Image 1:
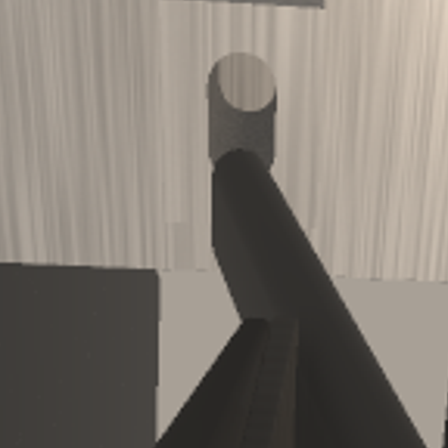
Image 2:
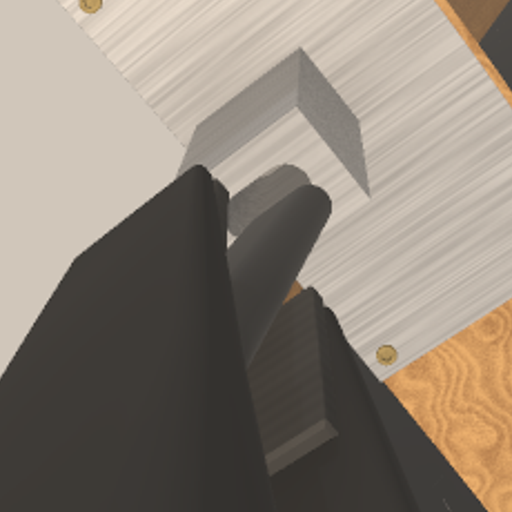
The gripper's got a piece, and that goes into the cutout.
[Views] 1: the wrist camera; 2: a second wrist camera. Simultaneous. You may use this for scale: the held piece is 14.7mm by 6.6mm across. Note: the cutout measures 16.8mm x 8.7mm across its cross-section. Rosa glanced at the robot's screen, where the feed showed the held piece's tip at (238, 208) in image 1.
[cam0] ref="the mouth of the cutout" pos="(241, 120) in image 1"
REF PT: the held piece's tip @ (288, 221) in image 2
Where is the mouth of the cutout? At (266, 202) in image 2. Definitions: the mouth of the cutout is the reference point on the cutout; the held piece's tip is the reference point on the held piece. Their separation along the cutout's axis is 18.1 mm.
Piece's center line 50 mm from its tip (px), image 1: (333, 408)
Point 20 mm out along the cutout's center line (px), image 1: (236, 169)
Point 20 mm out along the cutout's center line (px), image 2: (260, 247)
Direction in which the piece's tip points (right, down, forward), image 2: [0.20, -0.35, 0.92]
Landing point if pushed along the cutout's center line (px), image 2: (291, 183)
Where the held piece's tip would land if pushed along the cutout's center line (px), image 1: (243, 161)

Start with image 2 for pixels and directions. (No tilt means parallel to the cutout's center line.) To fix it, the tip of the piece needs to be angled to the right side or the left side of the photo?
It needs to be angled to the left side.

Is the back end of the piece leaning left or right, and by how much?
Left, 7.6°

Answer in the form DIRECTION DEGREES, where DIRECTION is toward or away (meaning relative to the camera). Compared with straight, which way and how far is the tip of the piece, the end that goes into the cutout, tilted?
away 8.2

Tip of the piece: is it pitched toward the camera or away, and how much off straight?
Away, 8.2°

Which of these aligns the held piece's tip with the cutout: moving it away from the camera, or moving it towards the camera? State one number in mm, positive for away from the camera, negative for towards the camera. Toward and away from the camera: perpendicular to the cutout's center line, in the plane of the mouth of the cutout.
3.9

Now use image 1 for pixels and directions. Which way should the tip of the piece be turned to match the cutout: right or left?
Right

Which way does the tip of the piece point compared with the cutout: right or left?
Left
